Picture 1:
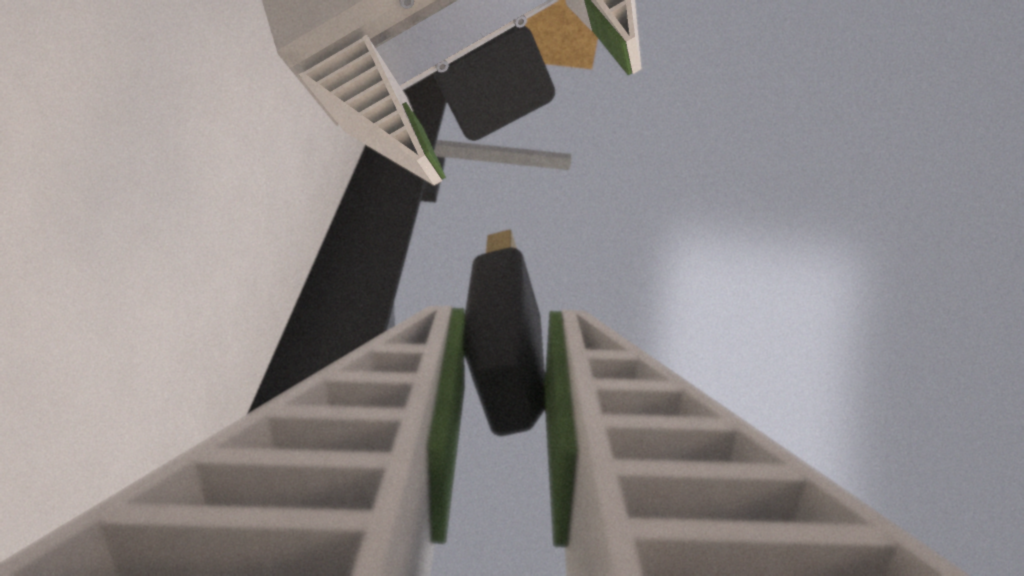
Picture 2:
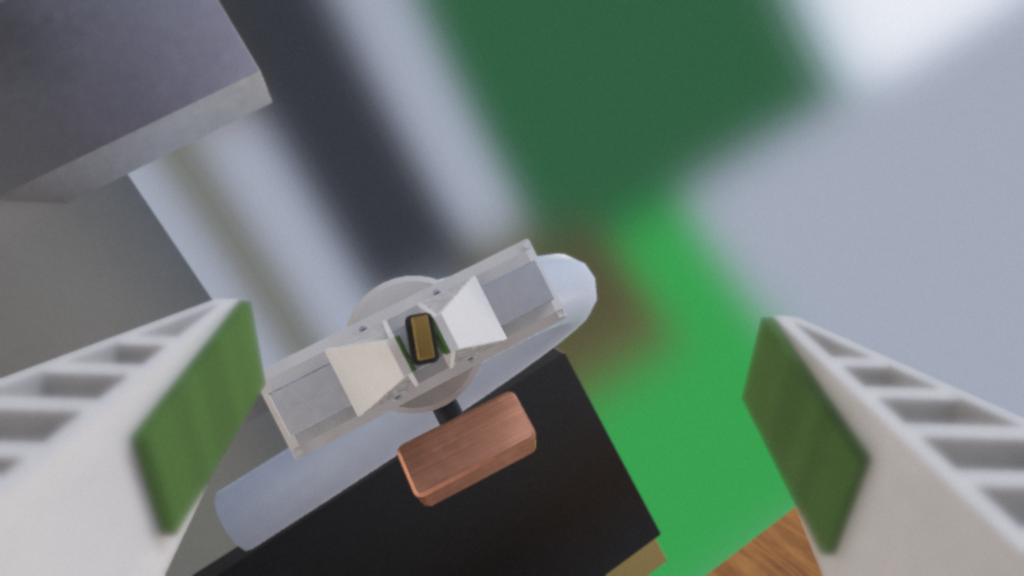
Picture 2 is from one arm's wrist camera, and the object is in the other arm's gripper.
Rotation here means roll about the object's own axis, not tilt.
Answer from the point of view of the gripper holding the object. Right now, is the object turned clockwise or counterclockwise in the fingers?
counterclockwise
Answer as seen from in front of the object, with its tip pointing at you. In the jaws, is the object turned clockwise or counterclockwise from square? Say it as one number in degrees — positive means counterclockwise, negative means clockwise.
-17.2
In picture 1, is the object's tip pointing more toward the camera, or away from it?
away
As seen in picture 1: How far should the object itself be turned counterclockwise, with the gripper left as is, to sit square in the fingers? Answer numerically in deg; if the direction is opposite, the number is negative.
-17.2
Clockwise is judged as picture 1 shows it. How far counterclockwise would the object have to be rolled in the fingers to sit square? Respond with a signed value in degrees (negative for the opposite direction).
-17.2
